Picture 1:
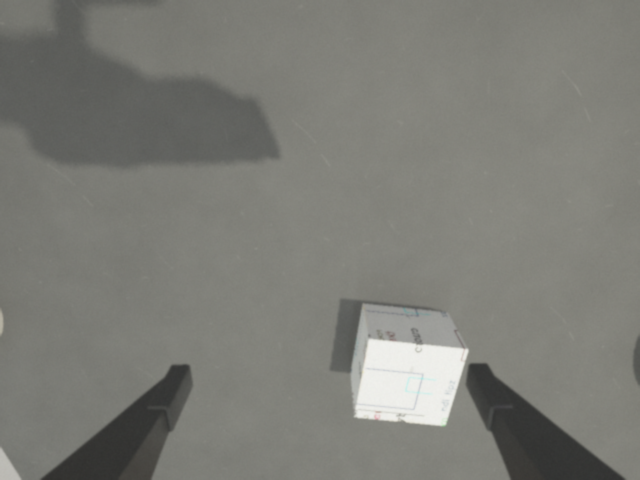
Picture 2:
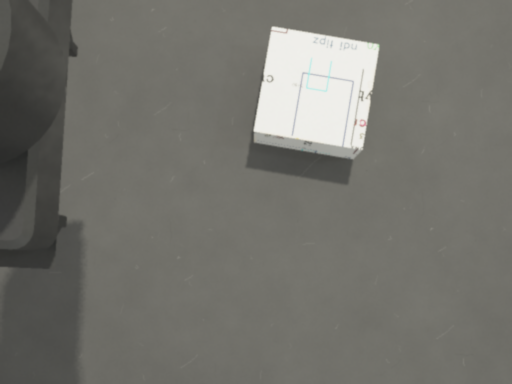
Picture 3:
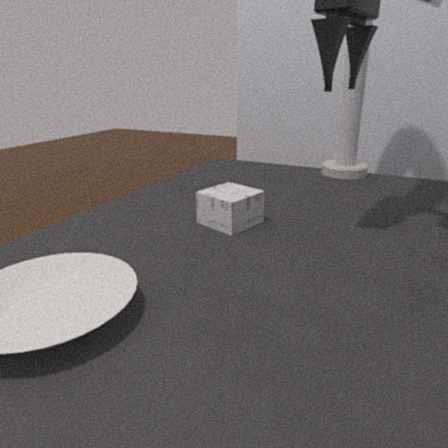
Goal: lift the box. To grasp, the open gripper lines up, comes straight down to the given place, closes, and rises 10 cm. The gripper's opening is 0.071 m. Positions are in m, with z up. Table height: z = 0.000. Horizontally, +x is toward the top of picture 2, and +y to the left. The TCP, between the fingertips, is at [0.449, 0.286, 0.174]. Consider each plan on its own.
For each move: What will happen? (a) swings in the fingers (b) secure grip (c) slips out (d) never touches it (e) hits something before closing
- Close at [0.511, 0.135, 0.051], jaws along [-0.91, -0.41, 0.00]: d
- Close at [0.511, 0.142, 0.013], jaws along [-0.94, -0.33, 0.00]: e
